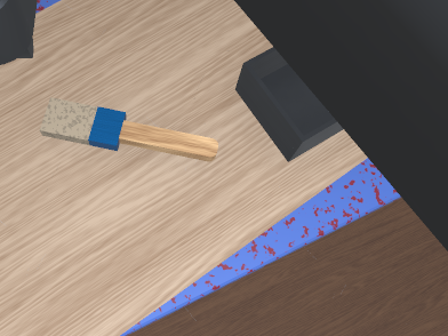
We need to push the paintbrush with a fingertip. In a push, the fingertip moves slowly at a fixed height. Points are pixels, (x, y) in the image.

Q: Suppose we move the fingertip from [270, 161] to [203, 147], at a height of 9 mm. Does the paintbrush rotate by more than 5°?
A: No
